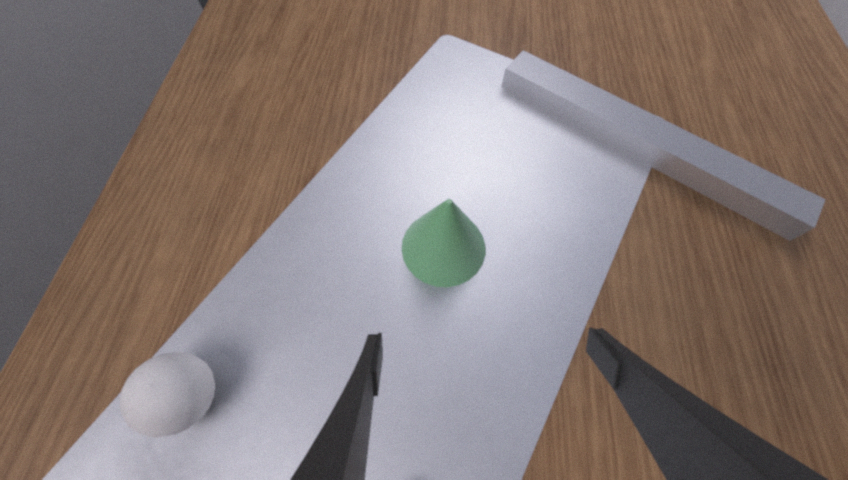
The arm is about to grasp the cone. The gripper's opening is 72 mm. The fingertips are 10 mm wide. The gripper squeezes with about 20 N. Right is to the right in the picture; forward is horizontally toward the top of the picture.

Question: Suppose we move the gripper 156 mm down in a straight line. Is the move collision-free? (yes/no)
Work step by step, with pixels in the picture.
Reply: Path of the gripper's tip: [485, 341] to [452, 390]
Height above the table: 132 mm to -24 mm
After 129 mm, a finger hits the table at [400, 392].
Answer: no
